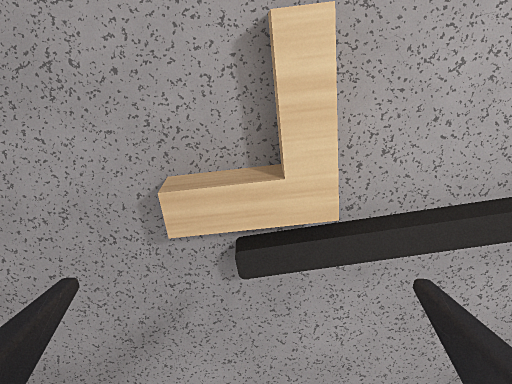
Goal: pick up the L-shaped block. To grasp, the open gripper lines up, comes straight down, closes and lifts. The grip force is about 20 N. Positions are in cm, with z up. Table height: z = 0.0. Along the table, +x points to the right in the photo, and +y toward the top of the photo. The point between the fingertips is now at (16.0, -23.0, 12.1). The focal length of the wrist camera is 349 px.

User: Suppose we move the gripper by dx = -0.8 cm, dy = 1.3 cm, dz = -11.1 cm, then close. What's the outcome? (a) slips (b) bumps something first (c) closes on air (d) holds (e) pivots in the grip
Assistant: b

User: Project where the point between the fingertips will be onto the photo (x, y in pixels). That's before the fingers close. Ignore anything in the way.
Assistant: (234, 145)

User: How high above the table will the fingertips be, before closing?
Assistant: 1.0 cm

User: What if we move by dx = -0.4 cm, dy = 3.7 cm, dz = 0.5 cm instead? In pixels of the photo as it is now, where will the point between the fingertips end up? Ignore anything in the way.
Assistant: (232, 178)
